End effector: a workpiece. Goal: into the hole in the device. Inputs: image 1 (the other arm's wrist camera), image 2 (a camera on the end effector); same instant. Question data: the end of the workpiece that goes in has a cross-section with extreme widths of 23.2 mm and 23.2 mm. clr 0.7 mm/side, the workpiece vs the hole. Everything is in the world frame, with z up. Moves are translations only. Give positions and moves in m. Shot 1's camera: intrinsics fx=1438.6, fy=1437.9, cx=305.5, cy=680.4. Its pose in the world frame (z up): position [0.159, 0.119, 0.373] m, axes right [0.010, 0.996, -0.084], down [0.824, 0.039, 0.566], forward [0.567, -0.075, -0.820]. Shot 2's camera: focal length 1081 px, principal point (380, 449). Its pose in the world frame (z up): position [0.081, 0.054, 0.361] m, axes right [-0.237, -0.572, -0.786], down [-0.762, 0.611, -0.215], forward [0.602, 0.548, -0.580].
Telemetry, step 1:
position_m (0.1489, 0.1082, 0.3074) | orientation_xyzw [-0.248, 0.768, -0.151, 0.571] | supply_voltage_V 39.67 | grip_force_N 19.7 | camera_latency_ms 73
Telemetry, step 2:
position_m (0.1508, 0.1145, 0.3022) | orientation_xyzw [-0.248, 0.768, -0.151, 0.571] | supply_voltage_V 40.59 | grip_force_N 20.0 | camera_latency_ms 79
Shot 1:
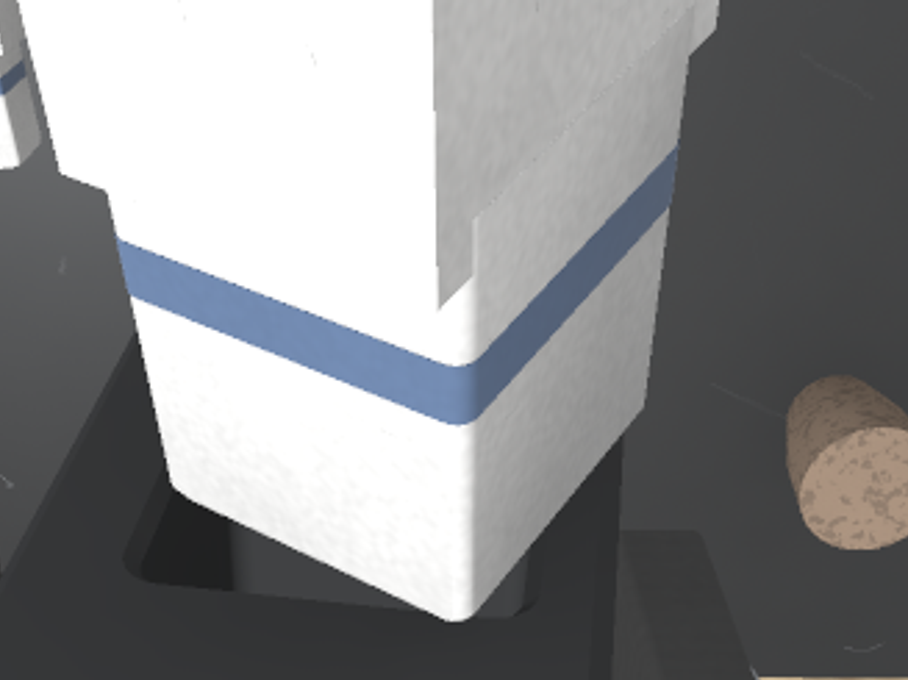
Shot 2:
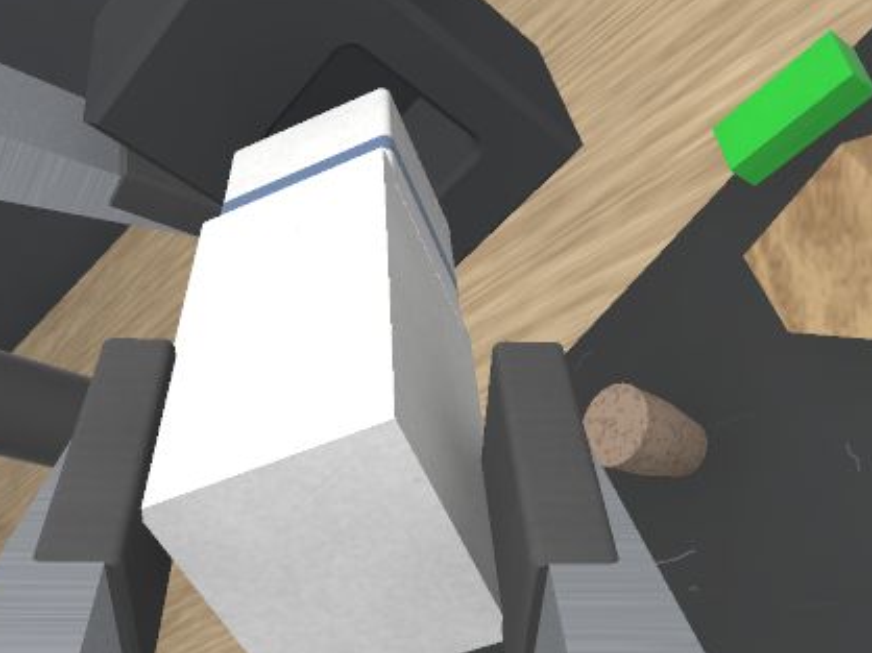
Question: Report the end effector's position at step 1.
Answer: (0.1489, 0.1082, 0.3074)
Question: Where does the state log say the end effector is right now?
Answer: (0.1508, 0.1145, 0.3022)
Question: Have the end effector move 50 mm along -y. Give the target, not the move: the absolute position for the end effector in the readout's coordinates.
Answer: (0.1508, 0.0645, 0.3022)
